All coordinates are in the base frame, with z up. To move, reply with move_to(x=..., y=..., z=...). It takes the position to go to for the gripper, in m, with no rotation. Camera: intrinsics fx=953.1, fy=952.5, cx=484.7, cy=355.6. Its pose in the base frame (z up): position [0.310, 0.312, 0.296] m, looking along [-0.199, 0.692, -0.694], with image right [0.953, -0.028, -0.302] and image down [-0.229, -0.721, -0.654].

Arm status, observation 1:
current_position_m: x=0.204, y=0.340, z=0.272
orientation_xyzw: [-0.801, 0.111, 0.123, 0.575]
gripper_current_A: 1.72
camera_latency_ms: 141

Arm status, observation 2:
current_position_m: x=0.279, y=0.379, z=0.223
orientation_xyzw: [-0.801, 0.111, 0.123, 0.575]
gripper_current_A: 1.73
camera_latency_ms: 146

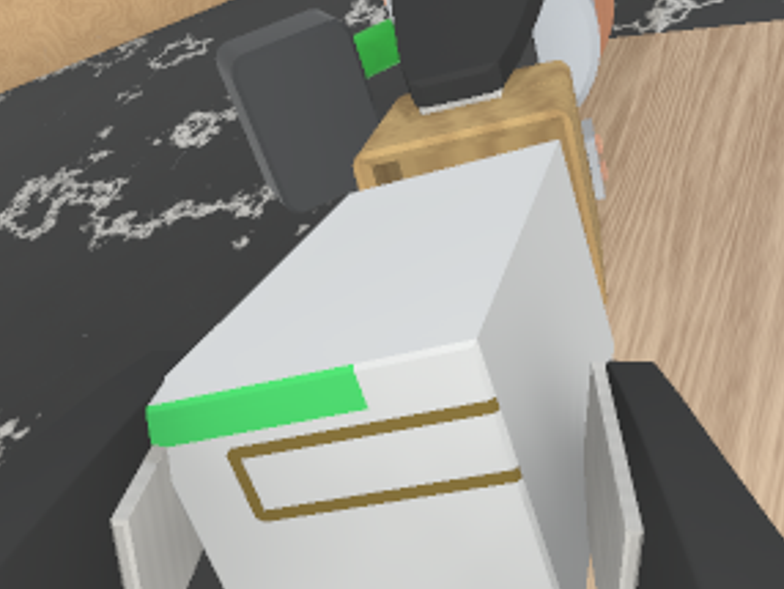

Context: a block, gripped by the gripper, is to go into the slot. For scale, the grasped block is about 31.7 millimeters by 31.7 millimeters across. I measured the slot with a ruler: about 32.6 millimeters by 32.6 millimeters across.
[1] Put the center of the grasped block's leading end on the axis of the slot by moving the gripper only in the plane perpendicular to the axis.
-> move_to(x=0.275, y=0.377, z=0.218)

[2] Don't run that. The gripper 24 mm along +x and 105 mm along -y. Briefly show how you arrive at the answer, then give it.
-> Now at x=0.279, y=0.379, z=0.223
Move by x=0.024, y=-0.105, z=0.000
x: 0.279 + 0.024 = 0.303
y: 0.379 - 0.105 = 0.274
z: 0.223 + 0.000 = 0.223
=> move_to(x=0.303, y=0.274, z=0.223)

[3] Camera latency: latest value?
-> 146 ms
